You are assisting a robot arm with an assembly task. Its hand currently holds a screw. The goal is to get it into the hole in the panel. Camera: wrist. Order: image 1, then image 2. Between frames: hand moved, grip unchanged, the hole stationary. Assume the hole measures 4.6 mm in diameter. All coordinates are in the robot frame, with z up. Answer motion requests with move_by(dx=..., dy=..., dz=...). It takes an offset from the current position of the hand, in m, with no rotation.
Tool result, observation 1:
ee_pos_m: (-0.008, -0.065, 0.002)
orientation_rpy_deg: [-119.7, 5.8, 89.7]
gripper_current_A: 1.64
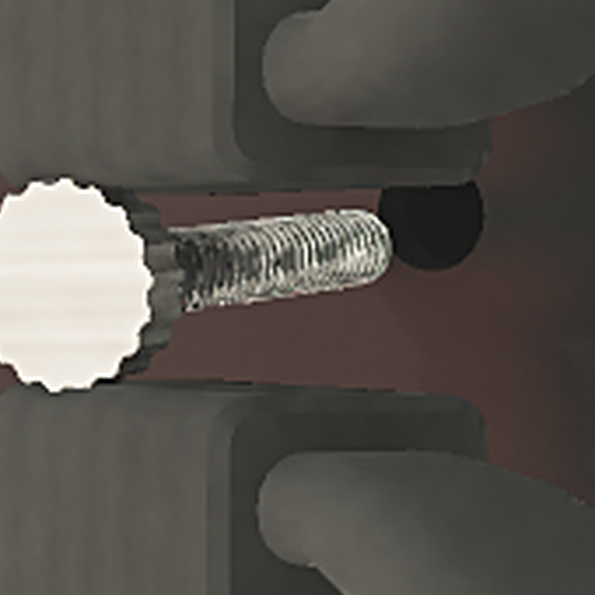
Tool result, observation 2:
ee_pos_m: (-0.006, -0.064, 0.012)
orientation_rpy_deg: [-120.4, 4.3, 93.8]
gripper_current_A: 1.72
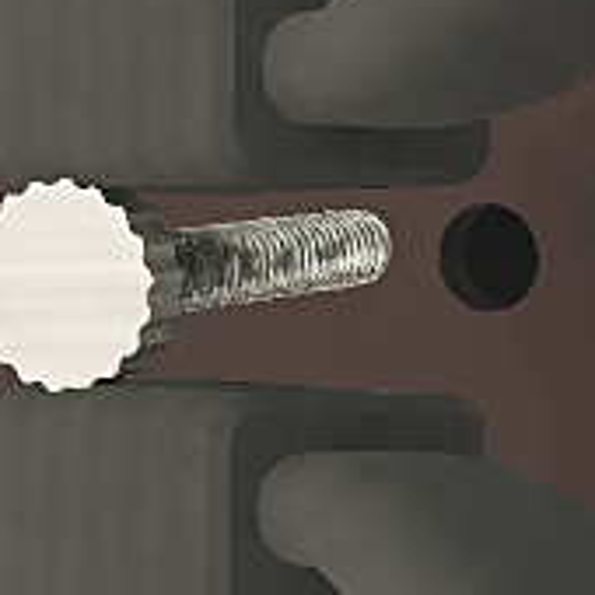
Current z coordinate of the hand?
0.012
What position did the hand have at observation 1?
(-0.008, -0.065, 0.002)
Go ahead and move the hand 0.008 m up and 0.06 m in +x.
move_by(dx=0.060, dy=0.000, dz=0.008)
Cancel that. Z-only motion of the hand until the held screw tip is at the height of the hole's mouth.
move_by(dx=0.000, dy=0.000, dz=-0.012)
